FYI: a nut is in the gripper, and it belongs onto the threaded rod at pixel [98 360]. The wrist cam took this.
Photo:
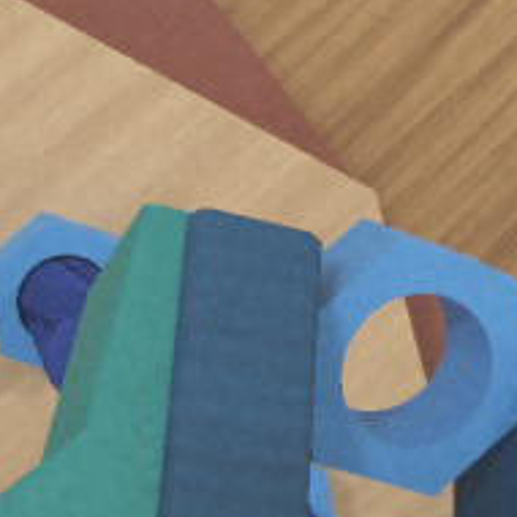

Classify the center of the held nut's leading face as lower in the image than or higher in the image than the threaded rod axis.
higher

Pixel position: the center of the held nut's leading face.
(377, 339)

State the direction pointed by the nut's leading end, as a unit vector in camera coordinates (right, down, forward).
[-0.32, -0.22, 0.92]

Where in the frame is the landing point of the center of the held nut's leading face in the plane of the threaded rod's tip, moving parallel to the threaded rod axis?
(257, 252)

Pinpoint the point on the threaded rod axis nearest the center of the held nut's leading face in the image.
(168, 486)
